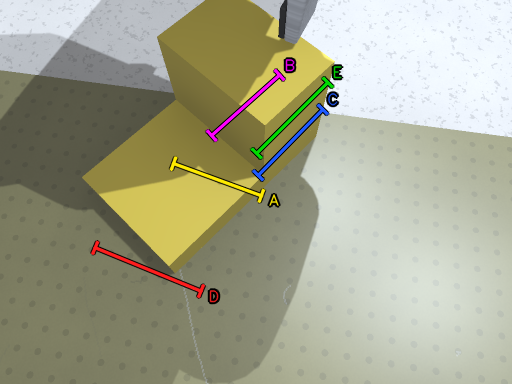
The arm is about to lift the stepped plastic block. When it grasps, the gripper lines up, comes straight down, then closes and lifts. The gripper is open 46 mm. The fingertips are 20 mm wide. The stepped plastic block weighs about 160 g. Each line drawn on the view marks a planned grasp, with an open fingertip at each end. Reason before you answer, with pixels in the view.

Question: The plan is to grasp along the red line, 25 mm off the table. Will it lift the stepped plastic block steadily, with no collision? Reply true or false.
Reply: Open fingertips: (95, 247) and (200, 291)
Way in: clear.
Between the pads: nothing. They close 11 mm short of it.
Answer: false
